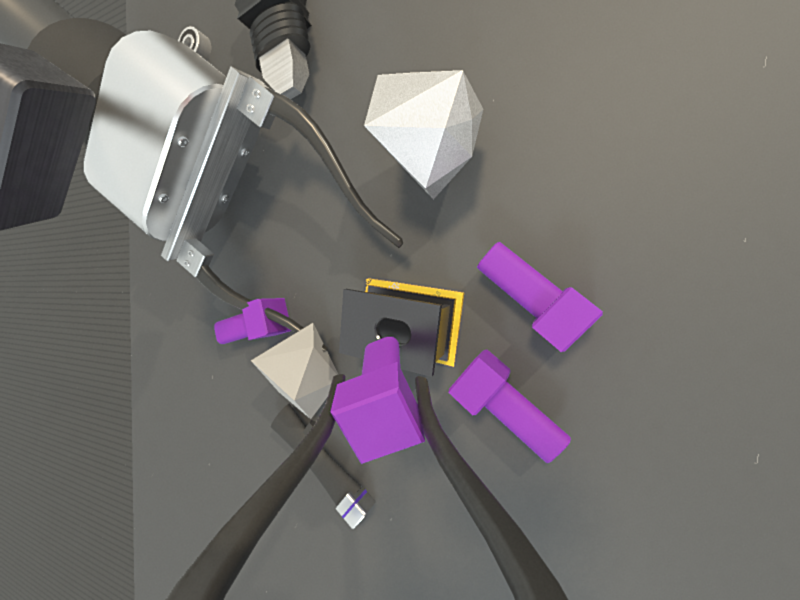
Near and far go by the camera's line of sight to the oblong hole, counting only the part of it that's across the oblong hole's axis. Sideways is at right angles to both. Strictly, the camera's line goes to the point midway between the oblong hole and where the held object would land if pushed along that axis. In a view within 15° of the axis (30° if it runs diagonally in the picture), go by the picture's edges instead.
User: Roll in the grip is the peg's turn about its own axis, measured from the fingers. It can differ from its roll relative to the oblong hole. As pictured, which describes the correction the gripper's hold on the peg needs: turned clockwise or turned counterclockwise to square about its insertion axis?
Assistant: It needs to be turned clockwise.

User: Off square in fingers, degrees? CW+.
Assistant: -25.3°

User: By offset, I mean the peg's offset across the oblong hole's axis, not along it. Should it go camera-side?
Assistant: Yes.

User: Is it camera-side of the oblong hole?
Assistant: No.

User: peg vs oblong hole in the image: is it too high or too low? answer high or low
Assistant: low

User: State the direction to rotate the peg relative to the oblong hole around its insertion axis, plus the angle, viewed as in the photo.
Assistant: clockwise, 25.7°

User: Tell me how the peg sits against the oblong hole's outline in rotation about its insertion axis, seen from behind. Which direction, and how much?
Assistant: Counterclockwise, 25.7 degrees

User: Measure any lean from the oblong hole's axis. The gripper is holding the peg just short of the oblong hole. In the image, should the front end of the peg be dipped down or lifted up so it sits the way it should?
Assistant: down

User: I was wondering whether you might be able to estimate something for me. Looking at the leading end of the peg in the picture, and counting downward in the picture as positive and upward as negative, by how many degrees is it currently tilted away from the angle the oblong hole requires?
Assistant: -24.0°

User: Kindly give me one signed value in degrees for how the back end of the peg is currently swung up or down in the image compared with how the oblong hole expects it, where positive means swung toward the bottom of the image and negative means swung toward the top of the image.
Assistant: +24.0°

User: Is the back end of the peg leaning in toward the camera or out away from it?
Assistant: toward

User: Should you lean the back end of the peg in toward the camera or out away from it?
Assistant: away
